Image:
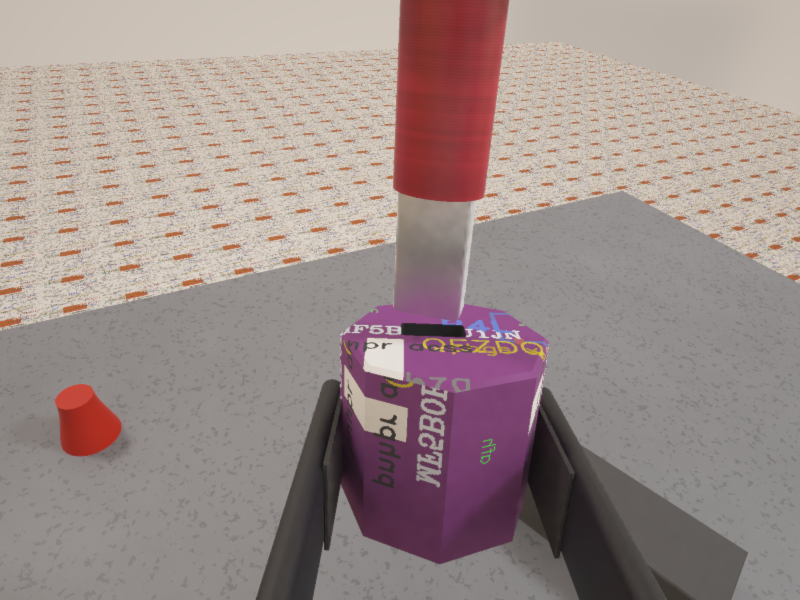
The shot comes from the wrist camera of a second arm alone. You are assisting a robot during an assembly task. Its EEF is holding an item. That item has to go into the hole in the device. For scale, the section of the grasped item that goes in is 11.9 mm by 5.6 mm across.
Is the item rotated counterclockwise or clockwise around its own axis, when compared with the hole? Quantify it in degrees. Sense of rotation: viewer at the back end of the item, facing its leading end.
clockwise, 16°
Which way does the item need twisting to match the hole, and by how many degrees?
Counterclockwise, 16°
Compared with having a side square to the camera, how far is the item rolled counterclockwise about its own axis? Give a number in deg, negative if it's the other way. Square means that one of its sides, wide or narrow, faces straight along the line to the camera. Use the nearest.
-11
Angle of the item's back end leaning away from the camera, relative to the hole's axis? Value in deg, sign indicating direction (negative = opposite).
-8
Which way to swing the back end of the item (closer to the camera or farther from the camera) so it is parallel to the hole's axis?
farther
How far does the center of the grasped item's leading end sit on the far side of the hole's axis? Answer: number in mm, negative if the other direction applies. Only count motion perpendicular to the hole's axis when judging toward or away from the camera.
-3
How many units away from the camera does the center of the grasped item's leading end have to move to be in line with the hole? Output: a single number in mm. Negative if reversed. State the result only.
3
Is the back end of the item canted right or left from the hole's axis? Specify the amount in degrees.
right, 1°
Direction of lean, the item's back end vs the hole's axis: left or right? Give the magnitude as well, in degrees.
right, 1°
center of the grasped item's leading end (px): (428, 308)
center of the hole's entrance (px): (433, 329)
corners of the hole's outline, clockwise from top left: (400, 322), (463, 325), (467, 337), (400, 335)
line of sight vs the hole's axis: 66°
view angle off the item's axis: 60°
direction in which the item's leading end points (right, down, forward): [-0.04, 0.87, 0.48]
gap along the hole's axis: 5 mm
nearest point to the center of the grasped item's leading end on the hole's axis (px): (434, 302)
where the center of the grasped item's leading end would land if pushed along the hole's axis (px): (426, 336)
